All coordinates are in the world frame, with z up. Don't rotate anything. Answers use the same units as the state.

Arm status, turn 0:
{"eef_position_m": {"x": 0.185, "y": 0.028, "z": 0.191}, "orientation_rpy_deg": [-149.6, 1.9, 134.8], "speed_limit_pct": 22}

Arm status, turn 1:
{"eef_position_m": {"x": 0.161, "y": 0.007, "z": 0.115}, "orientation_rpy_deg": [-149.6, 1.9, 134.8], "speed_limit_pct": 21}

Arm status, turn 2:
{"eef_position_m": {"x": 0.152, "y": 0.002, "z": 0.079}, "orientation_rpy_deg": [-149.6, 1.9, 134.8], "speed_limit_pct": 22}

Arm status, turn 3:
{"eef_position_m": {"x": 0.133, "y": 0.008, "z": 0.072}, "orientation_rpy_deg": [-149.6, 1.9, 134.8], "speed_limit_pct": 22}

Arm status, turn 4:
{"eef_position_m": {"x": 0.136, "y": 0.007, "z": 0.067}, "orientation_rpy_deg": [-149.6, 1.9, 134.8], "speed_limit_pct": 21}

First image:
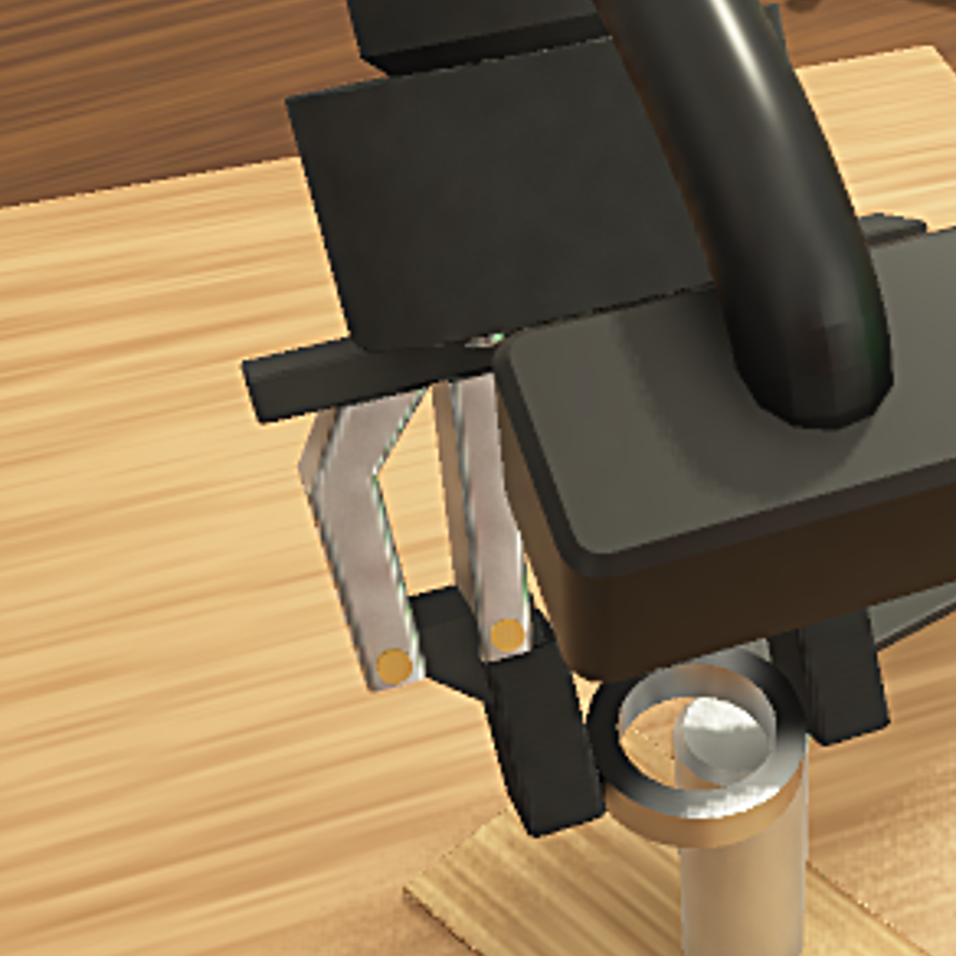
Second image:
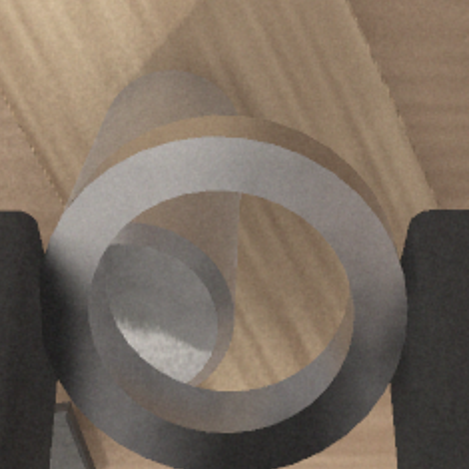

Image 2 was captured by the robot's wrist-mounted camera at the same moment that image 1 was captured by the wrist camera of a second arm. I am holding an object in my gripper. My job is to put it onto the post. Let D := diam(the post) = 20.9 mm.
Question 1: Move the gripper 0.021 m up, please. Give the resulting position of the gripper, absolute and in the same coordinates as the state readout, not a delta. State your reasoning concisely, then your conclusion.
Now at {"x": 0.136, "y": 0.007, "z": 0.067}
Move by {"x": 0.000, "y": 0.000, "z": 0.021}
x: 0.136 + 0.000 = 0.136
y: 0.007 + 0.000 = 0.007
z: 0.067 + 0.021 = 0.088
=> {"x": 0.136, "y": 0.007, "z": 0.088}

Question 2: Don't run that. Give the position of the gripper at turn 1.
{"x": 0.161, "y": 0.007, "z": 0.115}

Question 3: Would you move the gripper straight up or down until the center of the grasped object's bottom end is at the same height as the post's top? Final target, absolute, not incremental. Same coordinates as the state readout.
{"x": 0.136, "y": 0.007, "z": 0.062}

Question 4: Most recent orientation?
[-149.6, 1.9, 134.8]
